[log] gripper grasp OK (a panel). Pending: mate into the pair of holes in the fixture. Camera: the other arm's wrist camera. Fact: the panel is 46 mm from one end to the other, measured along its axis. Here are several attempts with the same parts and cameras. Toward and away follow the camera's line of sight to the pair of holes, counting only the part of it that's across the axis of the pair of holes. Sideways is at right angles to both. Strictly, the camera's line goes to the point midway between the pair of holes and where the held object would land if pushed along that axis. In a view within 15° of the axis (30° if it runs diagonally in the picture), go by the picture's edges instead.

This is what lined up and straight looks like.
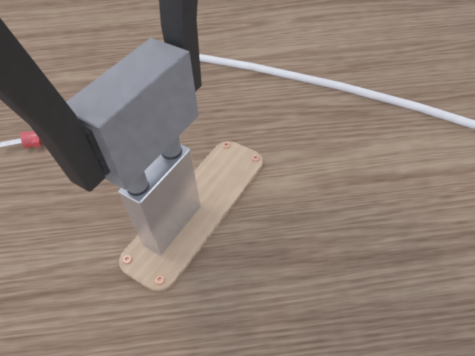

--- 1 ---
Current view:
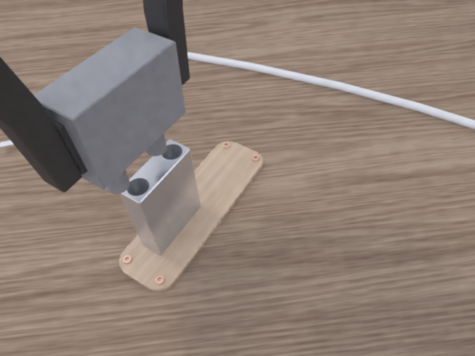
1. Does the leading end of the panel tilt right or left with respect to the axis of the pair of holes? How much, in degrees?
2 deg left
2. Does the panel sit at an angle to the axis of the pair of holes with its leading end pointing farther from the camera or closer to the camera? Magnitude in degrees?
0 deg
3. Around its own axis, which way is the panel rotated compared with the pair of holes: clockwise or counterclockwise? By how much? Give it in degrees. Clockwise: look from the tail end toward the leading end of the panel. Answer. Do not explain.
0 deg
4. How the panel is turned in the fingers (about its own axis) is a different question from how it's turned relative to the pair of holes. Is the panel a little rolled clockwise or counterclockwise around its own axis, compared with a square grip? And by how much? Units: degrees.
0 deg
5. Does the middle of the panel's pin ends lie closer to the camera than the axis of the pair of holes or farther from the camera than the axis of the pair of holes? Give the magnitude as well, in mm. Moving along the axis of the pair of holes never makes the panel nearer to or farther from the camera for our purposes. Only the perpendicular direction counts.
4.6 mm closer
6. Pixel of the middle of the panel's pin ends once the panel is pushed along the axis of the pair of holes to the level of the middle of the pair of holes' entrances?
(143, 181)
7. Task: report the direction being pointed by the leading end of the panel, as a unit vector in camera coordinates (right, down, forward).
[0.01, 0.63, 0.77]

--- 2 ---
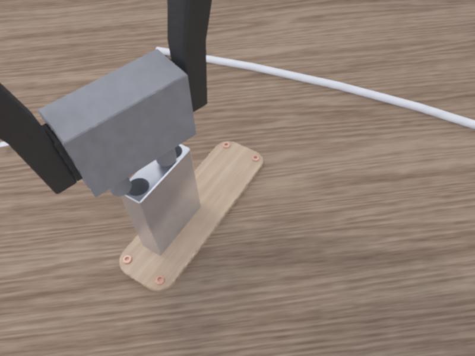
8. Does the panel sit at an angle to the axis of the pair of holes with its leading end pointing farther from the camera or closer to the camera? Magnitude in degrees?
5 deg farther
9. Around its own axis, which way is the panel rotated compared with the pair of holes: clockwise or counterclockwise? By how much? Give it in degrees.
18 deg clockwise
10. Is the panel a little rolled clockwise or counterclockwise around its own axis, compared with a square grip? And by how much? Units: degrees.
0 deg
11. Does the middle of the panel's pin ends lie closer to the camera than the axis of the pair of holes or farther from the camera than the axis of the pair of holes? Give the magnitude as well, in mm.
1.4 mm closer
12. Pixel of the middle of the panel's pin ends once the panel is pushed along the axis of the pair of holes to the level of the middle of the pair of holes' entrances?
(144, 174)
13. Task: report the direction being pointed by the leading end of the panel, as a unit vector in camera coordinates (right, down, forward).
[0.01, 0.55, 0.83]

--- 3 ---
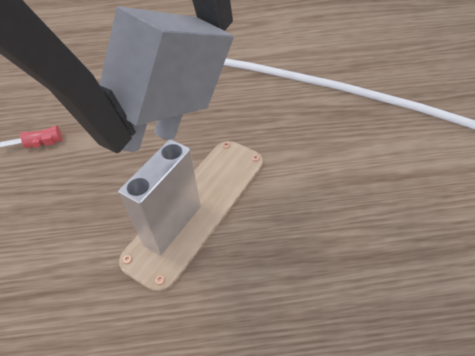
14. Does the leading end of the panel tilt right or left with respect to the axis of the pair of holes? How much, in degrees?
29 deg left
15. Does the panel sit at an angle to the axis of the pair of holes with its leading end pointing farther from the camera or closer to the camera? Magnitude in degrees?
13 deg closer
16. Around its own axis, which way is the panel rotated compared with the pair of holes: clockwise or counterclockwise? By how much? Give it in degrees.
0 deg
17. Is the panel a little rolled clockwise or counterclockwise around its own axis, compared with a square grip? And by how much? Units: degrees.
5 deg clockwise
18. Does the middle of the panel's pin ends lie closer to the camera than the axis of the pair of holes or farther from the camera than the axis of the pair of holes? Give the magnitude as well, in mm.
0.0 mm
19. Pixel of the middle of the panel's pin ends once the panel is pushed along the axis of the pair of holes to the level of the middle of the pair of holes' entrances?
(155, 168)
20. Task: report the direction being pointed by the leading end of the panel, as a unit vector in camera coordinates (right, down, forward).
[-0.37, 0.81, 0.45]

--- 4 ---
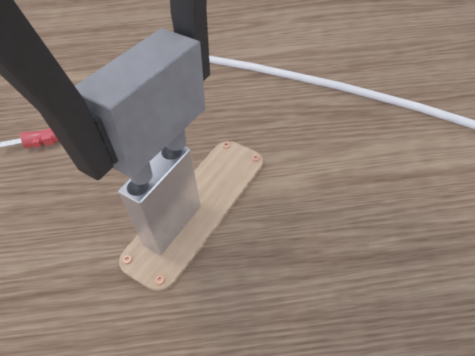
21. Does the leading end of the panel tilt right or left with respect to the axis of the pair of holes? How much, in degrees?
3 deg left
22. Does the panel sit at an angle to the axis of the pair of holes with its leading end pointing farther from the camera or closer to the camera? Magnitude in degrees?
2 deg closer
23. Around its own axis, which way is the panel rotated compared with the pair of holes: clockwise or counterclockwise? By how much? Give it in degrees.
0 deg
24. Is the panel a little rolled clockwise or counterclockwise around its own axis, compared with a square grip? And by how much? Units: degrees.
0 deg
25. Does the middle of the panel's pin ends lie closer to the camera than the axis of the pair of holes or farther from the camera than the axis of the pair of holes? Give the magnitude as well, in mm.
0.5 mm farther
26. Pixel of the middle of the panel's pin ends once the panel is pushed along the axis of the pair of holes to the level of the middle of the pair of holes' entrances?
(161, 166)
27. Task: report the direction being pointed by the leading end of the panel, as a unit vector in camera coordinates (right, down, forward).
[0.00, 0.66, 0.75]
